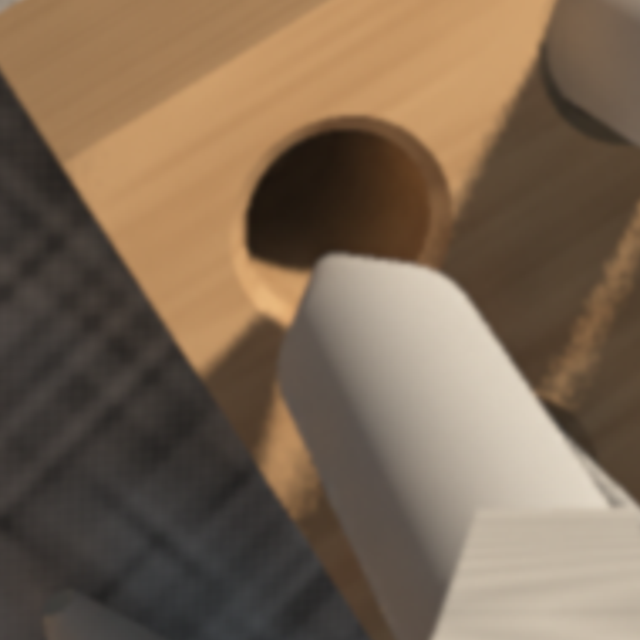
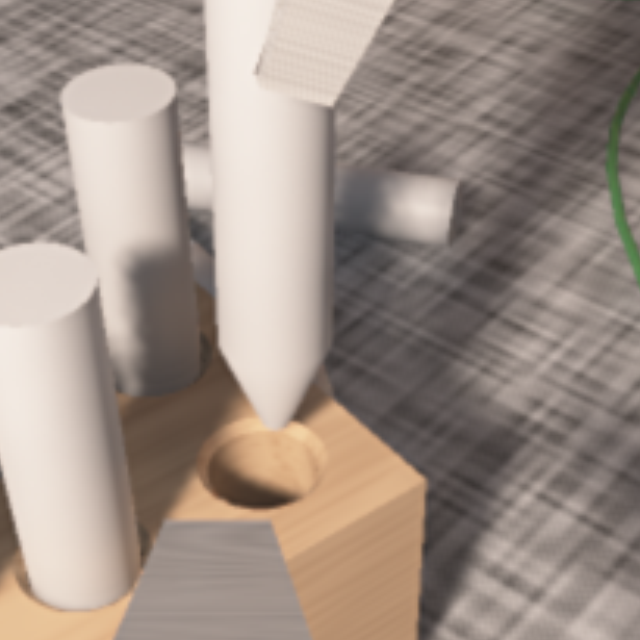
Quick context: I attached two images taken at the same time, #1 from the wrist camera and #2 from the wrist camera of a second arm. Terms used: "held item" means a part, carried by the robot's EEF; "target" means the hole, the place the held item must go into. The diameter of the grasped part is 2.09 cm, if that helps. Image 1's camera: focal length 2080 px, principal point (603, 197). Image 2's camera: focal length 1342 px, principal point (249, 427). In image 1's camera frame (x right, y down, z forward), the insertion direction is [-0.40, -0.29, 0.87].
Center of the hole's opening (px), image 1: (344, 227)
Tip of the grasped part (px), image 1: (333, 277)
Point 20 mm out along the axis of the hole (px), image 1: (401, 286)
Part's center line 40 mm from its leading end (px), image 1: (443, 467)
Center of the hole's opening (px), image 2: (262, 461)
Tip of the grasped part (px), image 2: (276, 422)
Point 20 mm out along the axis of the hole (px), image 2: (257, 385)
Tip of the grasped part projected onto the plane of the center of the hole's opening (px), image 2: (277, 449)
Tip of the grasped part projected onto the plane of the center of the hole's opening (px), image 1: (314, 255)
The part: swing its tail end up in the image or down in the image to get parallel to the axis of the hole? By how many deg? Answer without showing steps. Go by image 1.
Up, 6.6°
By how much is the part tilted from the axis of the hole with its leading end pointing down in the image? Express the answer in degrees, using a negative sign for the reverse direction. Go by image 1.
-6.6
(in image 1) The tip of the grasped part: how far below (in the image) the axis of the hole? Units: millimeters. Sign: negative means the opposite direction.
3
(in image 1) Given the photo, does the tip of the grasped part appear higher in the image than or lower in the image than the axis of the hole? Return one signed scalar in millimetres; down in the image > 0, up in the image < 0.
3
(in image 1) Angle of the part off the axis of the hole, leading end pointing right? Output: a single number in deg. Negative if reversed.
2.6
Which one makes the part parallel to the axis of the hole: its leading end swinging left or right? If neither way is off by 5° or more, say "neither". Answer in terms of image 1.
neither
